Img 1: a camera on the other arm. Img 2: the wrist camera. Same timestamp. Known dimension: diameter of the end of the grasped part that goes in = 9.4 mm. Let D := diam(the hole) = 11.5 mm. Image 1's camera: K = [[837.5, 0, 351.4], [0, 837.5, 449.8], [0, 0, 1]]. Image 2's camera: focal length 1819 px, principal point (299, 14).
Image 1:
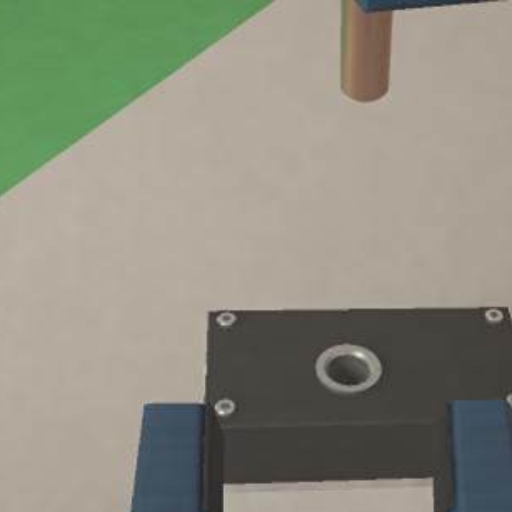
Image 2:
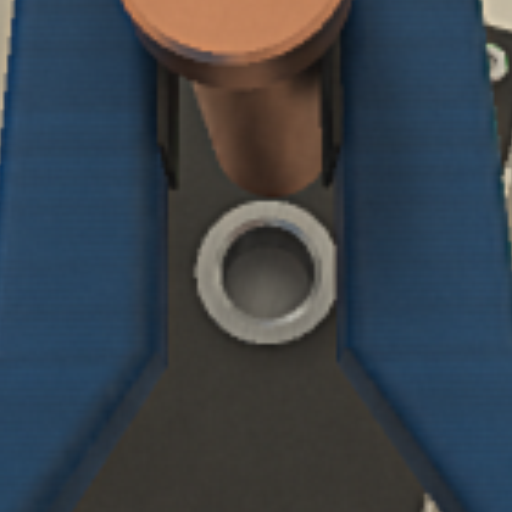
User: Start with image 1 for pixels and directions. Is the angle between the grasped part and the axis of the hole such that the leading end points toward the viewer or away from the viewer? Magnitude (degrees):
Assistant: 5° away

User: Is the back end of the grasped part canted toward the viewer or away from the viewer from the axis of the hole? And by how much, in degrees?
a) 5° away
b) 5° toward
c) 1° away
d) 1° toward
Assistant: b

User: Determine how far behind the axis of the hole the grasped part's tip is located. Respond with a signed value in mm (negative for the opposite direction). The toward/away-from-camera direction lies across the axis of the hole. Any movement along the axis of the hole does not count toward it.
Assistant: -0.5
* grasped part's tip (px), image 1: (364, 90)
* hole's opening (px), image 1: (348, 367)
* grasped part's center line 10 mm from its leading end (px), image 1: (365, 41)
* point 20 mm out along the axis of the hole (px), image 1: (352, 311)
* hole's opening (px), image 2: (267, 271)
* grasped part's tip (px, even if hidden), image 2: (273, 142)
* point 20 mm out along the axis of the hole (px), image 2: (269, 250)
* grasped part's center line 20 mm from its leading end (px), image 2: (258, 70)
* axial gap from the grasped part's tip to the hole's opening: 77.5 mm
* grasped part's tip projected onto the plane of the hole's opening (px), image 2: (266, 262)
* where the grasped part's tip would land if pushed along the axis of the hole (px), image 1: (344, 368)
